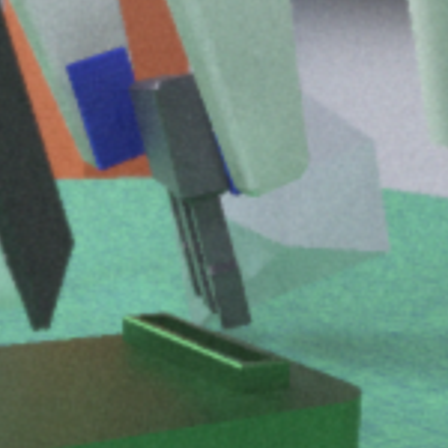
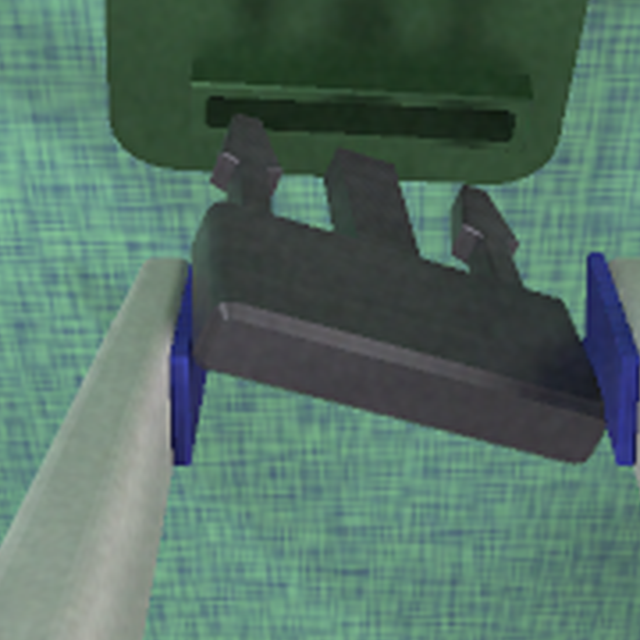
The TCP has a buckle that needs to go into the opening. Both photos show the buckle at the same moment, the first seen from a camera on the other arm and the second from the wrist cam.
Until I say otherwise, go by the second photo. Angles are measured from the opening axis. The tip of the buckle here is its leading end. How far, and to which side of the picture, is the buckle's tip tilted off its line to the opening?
7° to the left

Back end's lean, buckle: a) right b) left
a

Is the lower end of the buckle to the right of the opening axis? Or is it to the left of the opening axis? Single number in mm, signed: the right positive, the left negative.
0

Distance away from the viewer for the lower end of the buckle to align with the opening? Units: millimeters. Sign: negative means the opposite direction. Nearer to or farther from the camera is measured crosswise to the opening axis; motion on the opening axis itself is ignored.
-3

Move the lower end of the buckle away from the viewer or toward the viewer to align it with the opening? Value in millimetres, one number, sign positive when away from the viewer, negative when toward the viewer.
-3

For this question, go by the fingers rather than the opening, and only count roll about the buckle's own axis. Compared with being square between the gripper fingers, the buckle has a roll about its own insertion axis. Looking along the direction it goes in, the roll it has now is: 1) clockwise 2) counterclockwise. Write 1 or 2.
1

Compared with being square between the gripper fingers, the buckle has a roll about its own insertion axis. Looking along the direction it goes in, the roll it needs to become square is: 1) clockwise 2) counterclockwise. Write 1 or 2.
2

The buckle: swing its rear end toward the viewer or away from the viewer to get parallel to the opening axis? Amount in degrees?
away, 14 degrees

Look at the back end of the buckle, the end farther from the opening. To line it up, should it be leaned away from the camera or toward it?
Away

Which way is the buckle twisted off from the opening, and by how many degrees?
Clockwise, 20°

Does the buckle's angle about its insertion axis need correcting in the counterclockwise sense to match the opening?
Yes.

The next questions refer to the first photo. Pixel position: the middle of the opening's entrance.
(201, 336)

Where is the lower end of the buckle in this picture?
(221, 307)

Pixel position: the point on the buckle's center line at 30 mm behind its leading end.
(173, 124)

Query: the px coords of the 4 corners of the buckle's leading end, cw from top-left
(193, 294), (217, 287), (253, 323), (224, 331)

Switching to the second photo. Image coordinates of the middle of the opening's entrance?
(360, 119)

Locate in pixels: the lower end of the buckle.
(358, 168)

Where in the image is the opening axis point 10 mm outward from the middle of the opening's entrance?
(360, 183)

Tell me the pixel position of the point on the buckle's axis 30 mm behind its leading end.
(399, 341)

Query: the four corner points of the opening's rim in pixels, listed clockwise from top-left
(204, 95), (517, 111), (511, 142), (204, 127)

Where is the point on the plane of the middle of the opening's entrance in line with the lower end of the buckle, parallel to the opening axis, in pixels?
(357, 141)

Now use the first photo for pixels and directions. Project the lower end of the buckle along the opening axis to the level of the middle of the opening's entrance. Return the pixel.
(220, 334)

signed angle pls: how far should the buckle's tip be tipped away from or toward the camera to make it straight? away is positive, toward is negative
-2°

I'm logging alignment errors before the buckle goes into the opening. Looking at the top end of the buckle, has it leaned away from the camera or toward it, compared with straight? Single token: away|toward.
toward
